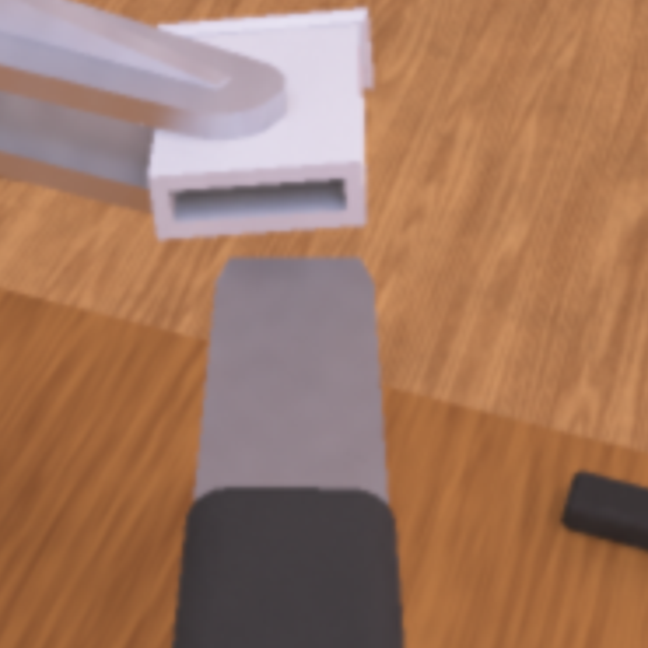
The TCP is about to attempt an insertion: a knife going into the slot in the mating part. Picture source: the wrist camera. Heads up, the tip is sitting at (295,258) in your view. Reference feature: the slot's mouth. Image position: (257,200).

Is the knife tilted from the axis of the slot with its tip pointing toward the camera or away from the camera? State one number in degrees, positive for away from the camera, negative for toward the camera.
8
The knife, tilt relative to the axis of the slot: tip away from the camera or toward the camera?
away
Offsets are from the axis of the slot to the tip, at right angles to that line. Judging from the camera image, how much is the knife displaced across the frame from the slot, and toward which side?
5 mm toward the right
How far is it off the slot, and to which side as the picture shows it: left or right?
5 mm to the right
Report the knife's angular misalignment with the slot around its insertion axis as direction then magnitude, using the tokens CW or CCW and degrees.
CW 5
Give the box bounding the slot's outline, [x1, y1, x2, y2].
[168, 178, 347, 223]
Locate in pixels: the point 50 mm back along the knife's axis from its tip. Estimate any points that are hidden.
(291,453)
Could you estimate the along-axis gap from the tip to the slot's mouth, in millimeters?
12 mm
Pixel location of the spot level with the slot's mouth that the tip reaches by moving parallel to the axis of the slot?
(296,208)
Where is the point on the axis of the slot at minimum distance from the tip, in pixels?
(254,250)
